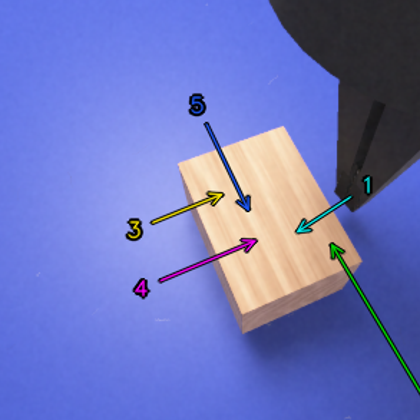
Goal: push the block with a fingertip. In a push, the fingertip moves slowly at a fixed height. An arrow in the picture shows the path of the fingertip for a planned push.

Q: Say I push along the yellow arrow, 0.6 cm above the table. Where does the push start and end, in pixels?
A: From (152, 222) to (221, 194)

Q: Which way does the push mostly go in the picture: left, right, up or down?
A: right

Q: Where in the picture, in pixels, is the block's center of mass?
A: (263, 228)

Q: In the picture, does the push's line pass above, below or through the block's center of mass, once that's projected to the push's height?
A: Above it

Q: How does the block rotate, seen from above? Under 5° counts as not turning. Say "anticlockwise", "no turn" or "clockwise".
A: clockwise
